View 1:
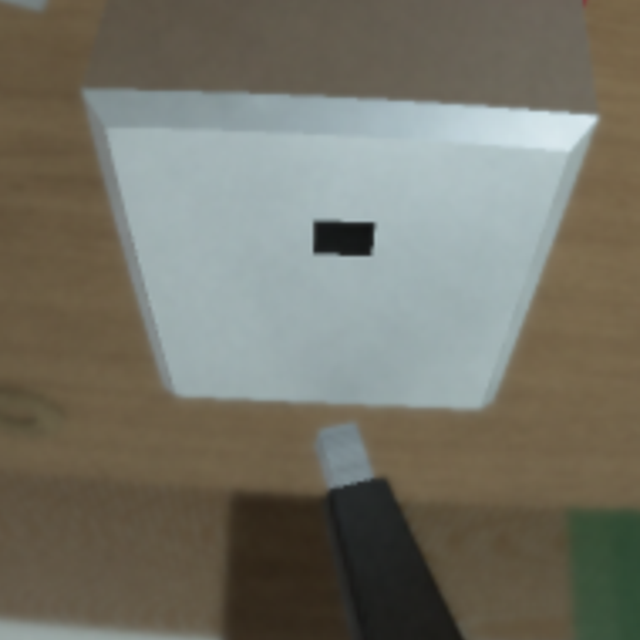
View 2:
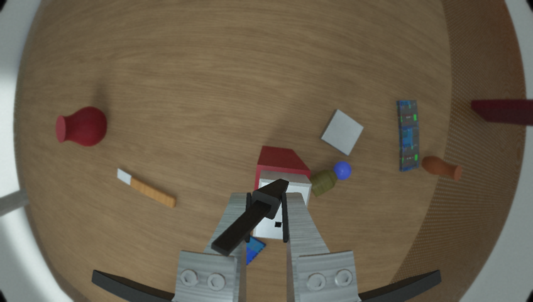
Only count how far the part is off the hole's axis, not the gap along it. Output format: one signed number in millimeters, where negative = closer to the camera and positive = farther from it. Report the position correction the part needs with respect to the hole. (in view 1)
-29.9
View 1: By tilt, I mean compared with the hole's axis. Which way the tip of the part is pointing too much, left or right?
It points too much to the left.
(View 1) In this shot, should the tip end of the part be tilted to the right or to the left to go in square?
It should be tilted to the right.
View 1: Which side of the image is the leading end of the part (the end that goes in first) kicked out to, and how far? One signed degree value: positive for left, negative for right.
19°
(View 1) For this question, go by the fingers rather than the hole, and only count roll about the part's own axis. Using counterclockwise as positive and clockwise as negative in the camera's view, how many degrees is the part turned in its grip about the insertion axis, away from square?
-14°
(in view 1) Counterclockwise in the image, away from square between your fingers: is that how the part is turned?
No
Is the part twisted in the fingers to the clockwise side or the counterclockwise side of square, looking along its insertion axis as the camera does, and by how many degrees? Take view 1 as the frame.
the clockwise side, 14 degrees
